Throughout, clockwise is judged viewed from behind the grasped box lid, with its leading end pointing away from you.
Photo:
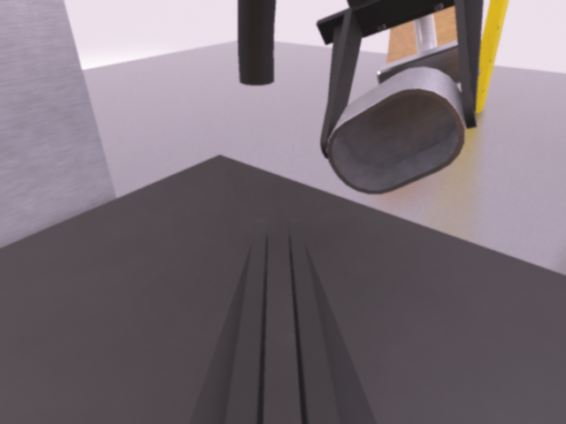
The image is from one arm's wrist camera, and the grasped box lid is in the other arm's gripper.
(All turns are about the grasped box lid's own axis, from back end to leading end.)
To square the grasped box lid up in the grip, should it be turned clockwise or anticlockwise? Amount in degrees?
16° anticlockwise
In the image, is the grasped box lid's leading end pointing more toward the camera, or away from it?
Toward
